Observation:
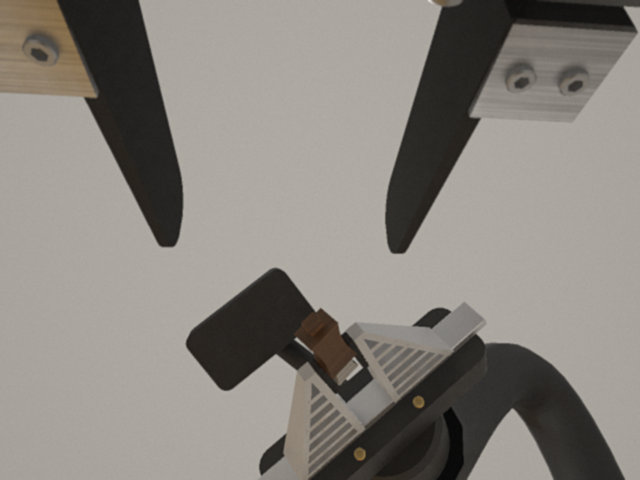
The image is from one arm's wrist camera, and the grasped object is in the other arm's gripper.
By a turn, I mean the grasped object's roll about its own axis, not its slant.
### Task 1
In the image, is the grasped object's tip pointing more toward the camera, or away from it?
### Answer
toward
